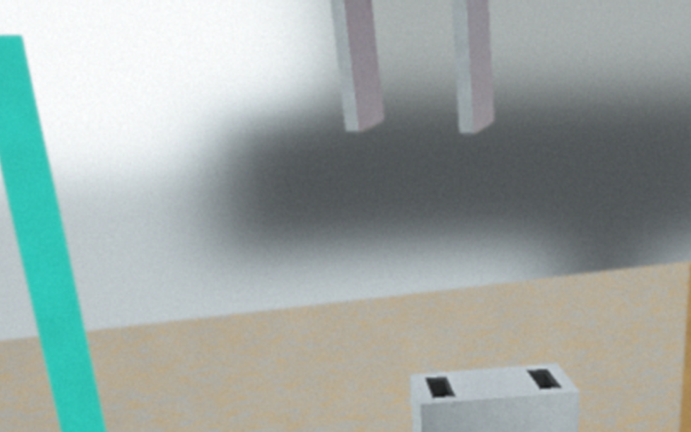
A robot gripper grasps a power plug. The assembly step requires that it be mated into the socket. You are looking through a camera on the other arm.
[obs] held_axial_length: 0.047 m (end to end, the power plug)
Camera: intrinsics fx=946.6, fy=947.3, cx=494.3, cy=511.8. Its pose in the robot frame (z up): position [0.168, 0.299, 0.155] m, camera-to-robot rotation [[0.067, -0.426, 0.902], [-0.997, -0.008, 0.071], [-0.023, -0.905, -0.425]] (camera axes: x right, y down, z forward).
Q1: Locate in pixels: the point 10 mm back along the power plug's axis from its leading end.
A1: (411, 22)
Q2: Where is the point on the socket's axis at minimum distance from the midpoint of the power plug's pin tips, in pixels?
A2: (487, 127)
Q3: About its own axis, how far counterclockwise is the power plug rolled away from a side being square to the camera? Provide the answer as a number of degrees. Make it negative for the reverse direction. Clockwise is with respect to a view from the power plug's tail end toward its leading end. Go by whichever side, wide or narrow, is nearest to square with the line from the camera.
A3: -24
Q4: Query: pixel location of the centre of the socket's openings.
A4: (492, 382)
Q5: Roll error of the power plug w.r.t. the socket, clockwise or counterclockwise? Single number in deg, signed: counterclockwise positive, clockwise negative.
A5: -30
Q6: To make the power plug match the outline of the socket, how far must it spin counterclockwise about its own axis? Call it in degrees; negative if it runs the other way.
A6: +30
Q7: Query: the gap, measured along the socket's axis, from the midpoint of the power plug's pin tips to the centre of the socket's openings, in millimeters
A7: 28.5 mm
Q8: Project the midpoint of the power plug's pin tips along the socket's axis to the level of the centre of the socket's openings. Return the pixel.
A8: (432, 387)
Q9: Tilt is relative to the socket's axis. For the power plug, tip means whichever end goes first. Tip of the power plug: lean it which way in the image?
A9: Left
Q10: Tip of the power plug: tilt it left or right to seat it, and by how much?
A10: Left by 2°
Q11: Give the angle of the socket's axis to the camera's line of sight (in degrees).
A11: 71°
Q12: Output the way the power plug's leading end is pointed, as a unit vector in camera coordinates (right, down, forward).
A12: [0.05, 0.85, 0.53]
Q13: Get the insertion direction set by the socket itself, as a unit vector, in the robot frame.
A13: [0.03, 0.01, -1.00]
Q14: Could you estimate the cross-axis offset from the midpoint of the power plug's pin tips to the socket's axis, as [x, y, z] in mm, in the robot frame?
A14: [2.0, -6.9, 0.0]
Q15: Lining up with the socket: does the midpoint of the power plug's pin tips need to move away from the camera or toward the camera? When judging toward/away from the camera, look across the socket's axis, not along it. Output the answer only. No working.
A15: away
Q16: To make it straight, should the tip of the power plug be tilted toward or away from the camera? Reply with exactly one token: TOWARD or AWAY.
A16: TOWARD
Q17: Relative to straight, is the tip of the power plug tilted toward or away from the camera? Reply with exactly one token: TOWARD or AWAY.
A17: AWAY
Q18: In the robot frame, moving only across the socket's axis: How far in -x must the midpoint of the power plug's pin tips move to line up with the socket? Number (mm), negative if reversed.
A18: -2.0
